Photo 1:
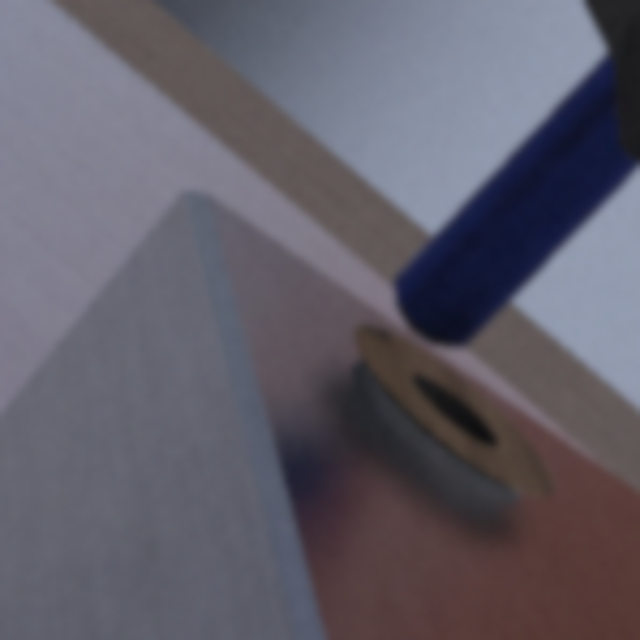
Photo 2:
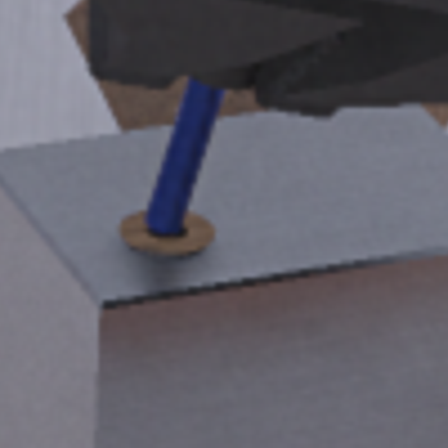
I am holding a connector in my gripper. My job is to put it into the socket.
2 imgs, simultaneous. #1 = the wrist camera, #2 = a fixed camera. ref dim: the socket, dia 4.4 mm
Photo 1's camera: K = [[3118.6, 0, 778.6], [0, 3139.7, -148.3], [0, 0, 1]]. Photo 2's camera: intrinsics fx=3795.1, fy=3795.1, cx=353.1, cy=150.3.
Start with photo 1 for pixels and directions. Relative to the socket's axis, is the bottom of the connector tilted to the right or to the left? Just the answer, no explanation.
Left
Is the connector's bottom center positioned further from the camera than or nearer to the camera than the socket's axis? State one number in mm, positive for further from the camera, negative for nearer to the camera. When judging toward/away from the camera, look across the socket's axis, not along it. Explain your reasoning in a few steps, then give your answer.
Photo 1: bottom at (423, 319), socket at (454, 410)
Photo 2: bottom at (160, 229), socket at (167, 231)
Let g be the gap along the axis, d the offset away from photo 1's camera, and s the offset to the right in photo 1
s ≈ -3.2 mm
In photo 1 it looks 1.9 mm out along the axis: 0.97 g + 0.23 d = 1.9
In photo 2 it looks -0.6 mm across the axis (right is positive): -1.0 d - 0.02 s = -0.6
Solving: g = 1.8 mm, d = 0.7 mm
So: 0.7
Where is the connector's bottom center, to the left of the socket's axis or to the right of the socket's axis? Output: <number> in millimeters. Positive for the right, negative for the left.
-3.2
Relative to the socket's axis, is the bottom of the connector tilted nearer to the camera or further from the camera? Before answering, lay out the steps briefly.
If it were straight, the connector would be seen about 78° from end-on
It's seen about 64° from end-on
Its back end leans 78 - 64 = 14° nearer to the camera, so its bottom points further from the camera
So: Further
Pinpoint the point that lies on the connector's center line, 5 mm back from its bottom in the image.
(504, 235)
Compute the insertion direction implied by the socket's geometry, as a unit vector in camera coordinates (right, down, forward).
[-0.64, 0.77, 0.03]
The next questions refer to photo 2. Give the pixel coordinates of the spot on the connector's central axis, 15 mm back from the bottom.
(202, 97)
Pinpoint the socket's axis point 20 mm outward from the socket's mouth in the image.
(175, 54)
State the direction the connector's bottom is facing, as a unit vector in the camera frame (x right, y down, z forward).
[-0.30, 0.89, 0.34]
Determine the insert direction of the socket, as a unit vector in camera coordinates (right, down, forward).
[-0.06, 0.90, 0.44]
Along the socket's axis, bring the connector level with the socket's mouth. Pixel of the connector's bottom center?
(160, 245)
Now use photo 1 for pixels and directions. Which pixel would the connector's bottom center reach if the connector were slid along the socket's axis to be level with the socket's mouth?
(394, 354)
